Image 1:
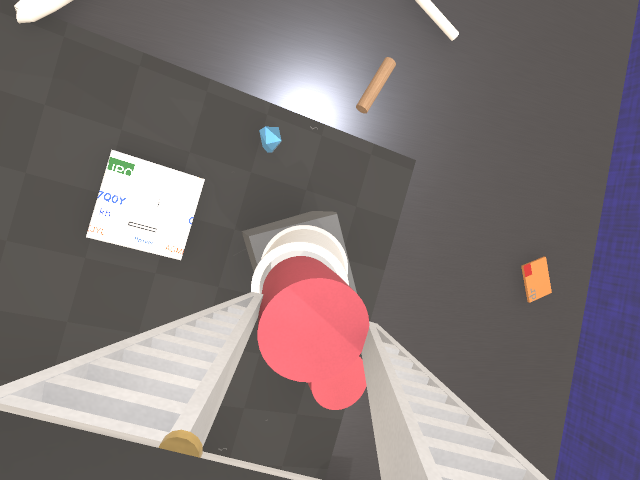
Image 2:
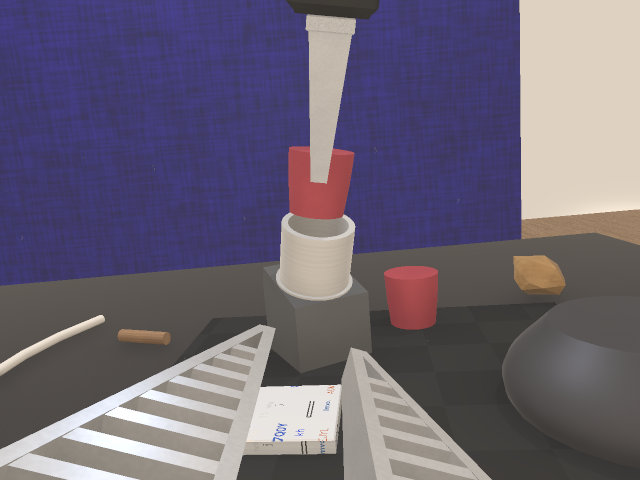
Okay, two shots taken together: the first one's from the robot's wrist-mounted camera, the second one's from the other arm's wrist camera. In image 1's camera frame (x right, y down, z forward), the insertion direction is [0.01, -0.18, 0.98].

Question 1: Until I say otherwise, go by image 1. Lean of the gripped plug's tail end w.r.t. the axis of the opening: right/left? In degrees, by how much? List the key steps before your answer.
Leading end at (299, 291)
30 mm back along its center line: (312, 325)
If it were straight, that would be at (293, 320)
The difference has a component of 19.1 px right
At about 3.06 px/mm, that's 19.1 / 3.06 = 6.2 mm
Its tail end leans asin(6.2 / 30) = 12° that way, so its leading end points left
=> Right, 12°
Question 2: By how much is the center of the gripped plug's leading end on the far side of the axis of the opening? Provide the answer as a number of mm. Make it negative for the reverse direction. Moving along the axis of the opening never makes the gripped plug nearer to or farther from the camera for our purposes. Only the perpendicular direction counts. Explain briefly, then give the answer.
Image 1: leading end at (299, 291), opening at (300, 290)
Image 2: leading end at (316, 212), opening at (318, 223)
Let g be the gap along the axis, d the offset away from image 1's camera, and s the offset to the right in image 1
s ≈ -0.1 mm
In image 1 it looks 0.5 mm out along the axis: 0.32 g + 0.95 d = 0.5
In image 2 it looks 5.7 mm out along the axis: 0.9 g + 0.02 d + 0.43 s = 5.7
Solving: g = 6.4 mm, d = -1.6 mm
=> -1.6
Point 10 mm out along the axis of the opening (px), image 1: (298, 298)
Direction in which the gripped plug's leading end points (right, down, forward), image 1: [-0.19, -0.23, 0.95]
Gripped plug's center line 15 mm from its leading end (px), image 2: (318, 186)
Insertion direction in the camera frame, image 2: [-0.07, 0.89, 0.46]
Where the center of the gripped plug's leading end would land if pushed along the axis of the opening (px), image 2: (315, 223)
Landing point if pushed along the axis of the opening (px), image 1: (300, 286)
